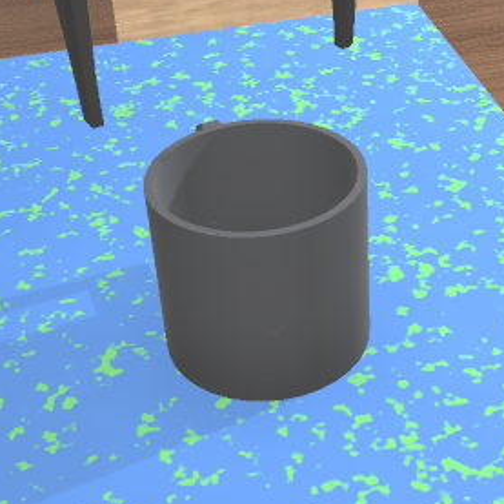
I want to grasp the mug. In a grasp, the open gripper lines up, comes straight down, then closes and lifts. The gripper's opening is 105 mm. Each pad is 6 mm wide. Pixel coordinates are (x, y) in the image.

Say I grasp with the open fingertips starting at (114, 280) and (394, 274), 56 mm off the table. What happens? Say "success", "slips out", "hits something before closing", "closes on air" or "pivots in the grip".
slips out
